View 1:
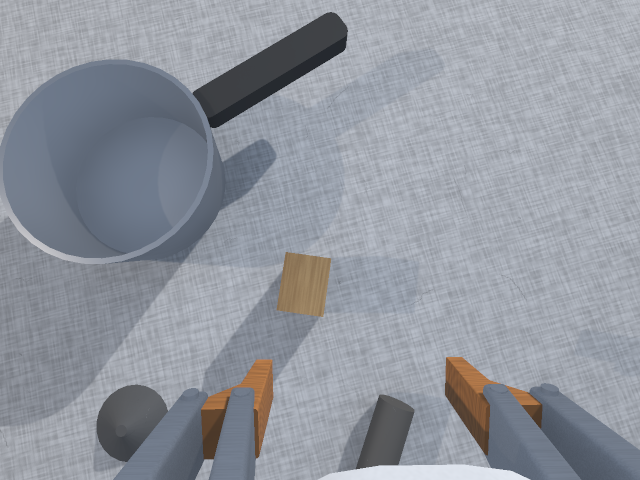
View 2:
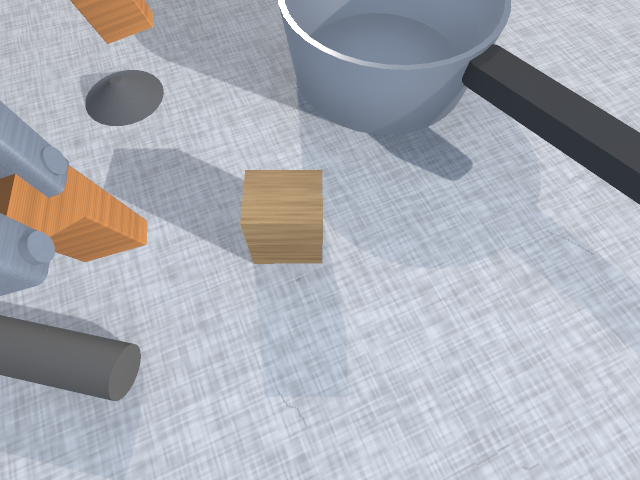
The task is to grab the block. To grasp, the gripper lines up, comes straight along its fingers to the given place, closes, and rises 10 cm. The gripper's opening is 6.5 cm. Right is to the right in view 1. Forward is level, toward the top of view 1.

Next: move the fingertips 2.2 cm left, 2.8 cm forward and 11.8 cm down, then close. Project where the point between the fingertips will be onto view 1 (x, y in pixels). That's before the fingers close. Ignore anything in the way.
(310, 297)

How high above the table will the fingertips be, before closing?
0.6 cm

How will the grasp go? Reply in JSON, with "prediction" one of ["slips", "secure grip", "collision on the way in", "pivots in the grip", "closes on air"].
{"prediction": "secure grip"}

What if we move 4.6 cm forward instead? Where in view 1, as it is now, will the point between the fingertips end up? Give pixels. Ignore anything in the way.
(357, 257)

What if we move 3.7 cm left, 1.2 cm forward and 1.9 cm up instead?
(252, 352)

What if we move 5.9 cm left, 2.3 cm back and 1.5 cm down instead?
(211, 426)

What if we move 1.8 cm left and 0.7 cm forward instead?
(312, 357)

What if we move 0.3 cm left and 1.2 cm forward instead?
(350, 346)

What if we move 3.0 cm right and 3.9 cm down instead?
(411, 358)

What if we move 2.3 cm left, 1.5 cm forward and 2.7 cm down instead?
(302, 328)
